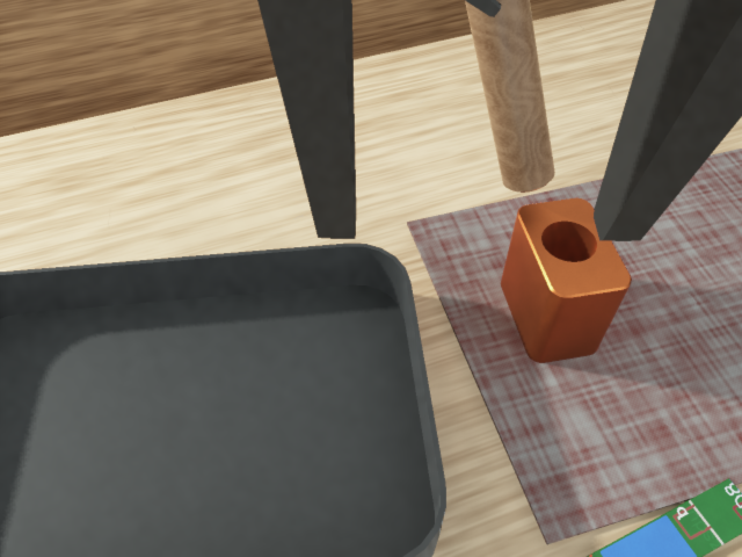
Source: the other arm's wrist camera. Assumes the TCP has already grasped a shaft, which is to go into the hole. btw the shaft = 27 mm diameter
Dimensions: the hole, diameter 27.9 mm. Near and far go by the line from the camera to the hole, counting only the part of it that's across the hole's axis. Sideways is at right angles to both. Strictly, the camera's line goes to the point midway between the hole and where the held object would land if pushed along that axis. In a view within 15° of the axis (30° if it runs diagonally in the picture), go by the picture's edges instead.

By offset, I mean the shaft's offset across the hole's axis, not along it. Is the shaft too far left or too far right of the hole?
left
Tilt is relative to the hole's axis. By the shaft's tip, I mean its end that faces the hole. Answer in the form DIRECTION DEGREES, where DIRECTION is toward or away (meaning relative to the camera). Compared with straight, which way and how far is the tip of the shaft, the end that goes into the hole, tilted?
toward 6.8
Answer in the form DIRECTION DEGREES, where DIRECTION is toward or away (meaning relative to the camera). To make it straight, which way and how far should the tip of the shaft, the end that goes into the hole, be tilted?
away 6.8
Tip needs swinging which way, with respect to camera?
Away from the camera.
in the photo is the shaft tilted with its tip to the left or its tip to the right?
right
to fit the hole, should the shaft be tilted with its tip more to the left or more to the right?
left
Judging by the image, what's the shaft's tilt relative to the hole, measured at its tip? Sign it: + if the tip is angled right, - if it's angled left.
20.3°
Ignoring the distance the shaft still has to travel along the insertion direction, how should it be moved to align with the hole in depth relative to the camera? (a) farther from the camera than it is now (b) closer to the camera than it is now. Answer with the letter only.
b
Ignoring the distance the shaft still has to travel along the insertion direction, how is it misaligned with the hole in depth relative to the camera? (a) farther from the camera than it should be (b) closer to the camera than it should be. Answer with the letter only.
a
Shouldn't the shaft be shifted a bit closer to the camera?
Yes
